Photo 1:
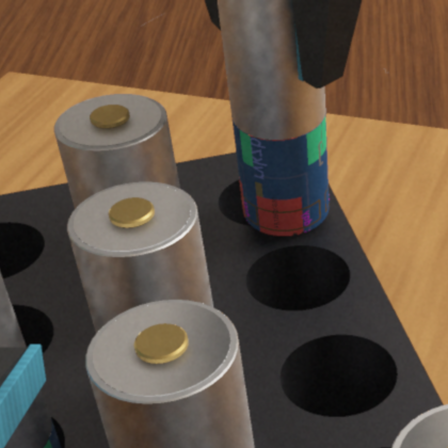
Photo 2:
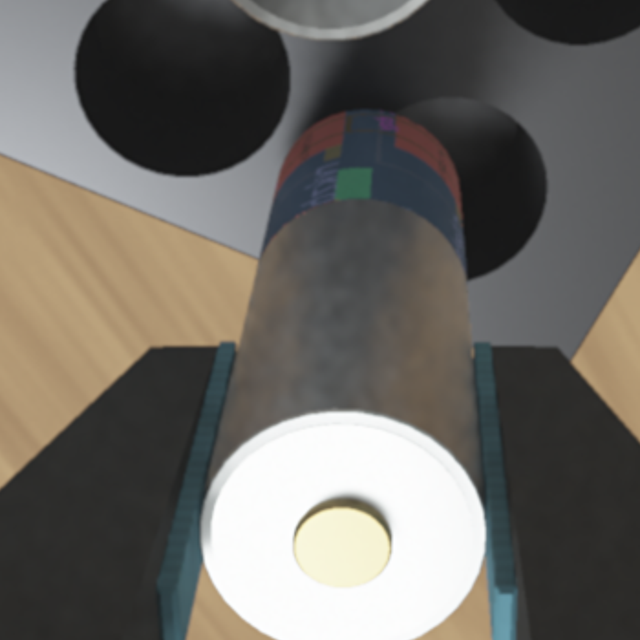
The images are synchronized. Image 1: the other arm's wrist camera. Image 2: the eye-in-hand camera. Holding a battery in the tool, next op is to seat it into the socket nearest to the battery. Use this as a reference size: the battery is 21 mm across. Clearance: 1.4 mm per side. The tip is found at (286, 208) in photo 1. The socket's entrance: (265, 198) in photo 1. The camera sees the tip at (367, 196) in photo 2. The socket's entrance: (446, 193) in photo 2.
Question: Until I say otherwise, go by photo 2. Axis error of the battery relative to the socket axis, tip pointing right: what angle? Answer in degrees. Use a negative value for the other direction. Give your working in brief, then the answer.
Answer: Tip at (367, 196)
50 mm back along its center line: (352, 406)
If it were straight, that would be at (405, 433)
The difference has a component of 44.9 px left
At about 11.77 px/mm, that's 44.9 / 11.77 = 3.8 mm
Its tail end leans asin(3.8 / 50) = 4° that way, so its tip points right
Answer: 4
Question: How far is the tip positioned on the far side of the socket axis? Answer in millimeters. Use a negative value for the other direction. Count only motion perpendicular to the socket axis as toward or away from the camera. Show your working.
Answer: Photo 2: tip at (367, 196), socket at (446, 193)
Photo 1: tip at (286, 208), socket at (265, 198)
Let g be the gap along the axis, d the offset away from photo 2's camera, and s the offset to the right in photo 2
s ≈ -9.0 mm
In photo 2 it looks -2.1 mm out along the axis: 0.42 g + 0.91 d + 0.06 s = -2.1
In photo 1 it looks -2.7 mm out along the axis: 0.83 g + 0.41 d + 0.38 s = -2.7
Solving: g = 2.2 mm, d = -2.7 mm
Answer: -2.7
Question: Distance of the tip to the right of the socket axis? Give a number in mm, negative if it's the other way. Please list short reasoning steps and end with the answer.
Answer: Tip at (367, 196), socket at (446, 193)
Gap along the axis ≈ 2.1 mm
Pushed straight in, it lands at (366, 189)
Its miss has a component of 77.5 px left
Scale that way ≈ 8.61 px/mm
Offset = 77.5 / 8.61 = 9.0 mm
Answer: -9.0
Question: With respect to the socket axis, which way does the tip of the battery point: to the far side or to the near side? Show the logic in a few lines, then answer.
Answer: Tip at (367, 196)
50 mm back along its center line: (352, 406)
If it were straight, that would be at (405, 433)
The difference has a component of 35.5 px to the near side
At about 9.98 px/mm, that's 35.5 / 9.98 = 3.6 mm
Its tail end leans asin(3.6 / 50) = 4° that way, so its tip points to the far side
Answer: Far side
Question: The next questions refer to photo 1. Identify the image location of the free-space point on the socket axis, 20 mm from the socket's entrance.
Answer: (257, 128)
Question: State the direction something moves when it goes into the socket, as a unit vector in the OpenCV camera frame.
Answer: [0.02, 0.75, 0.66]
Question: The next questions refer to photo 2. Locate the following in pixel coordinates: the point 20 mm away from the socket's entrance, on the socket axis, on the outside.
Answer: (467, 270)
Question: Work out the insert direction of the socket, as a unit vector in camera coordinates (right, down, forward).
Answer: [-0.09, -0.46, 0.88]
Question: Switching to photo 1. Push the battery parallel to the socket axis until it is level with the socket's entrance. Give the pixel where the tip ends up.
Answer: (287, 215)
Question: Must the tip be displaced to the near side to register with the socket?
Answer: No
